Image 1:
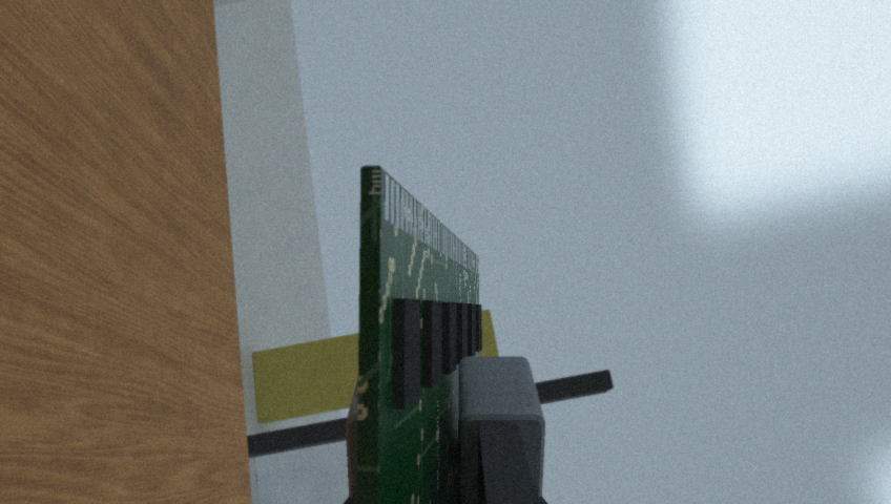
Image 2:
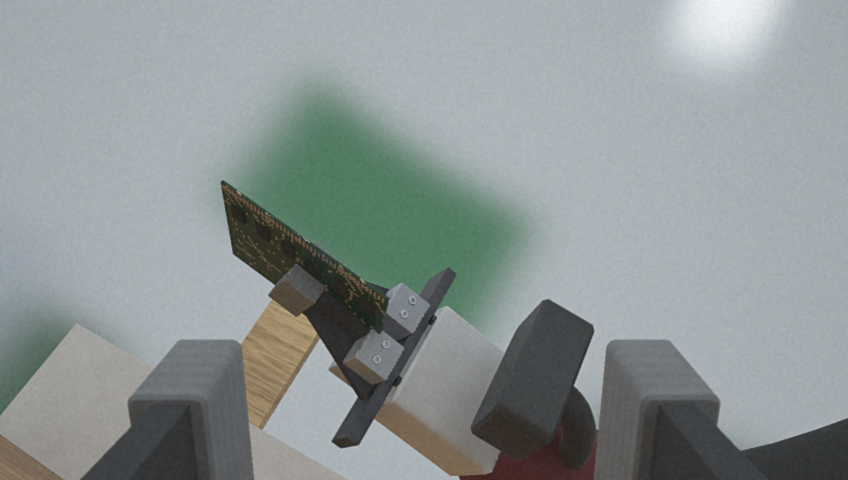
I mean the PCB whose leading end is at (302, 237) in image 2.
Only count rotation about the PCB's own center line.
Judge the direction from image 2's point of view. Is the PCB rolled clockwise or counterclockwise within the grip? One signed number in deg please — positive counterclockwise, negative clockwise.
-8

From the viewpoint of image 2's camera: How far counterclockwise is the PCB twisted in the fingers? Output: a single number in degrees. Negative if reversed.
-8
